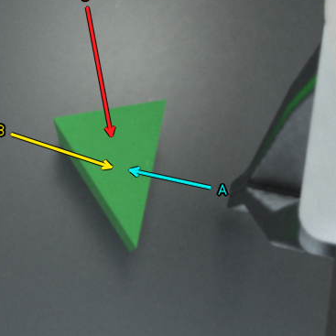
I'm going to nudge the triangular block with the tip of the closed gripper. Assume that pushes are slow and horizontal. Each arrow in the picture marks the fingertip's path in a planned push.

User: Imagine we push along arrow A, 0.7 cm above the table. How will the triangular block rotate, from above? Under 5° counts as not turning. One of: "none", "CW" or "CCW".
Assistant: none
